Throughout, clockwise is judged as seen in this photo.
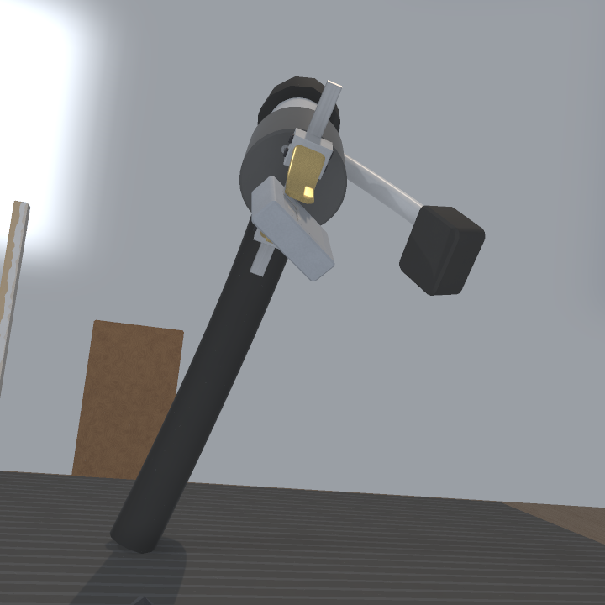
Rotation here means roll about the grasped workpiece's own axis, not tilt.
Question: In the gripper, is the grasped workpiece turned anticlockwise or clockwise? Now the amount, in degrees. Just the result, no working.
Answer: Clockwise, 27 degrees

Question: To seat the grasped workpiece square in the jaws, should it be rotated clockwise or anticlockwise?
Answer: Anticlockwise
